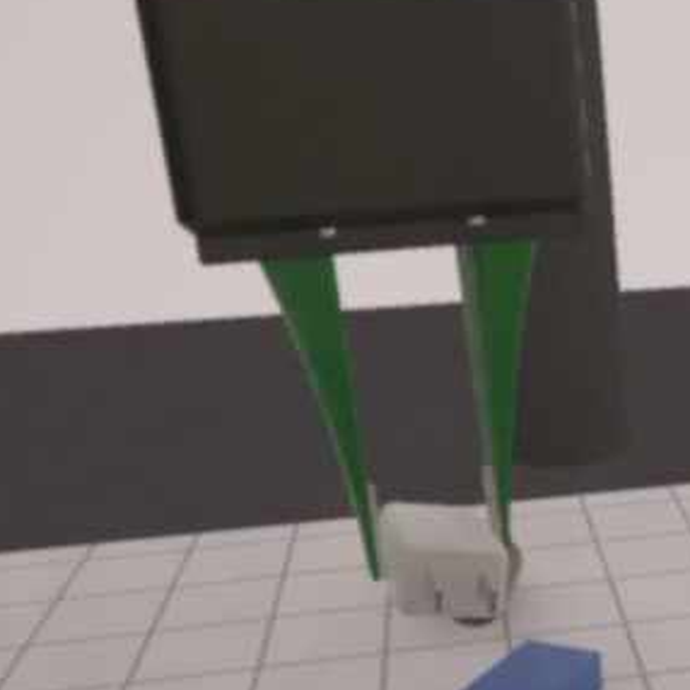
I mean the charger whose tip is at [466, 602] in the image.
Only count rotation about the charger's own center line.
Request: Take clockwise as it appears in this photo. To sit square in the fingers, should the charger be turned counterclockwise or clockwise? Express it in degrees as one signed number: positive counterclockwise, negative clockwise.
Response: 12.3
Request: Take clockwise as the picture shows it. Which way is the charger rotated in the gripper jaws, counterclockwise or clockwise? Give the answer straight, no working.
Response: Clockwise
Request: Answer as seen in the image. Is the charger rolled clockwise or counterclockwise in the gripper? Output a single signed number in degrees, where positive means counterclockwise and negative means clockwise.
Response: -12.3
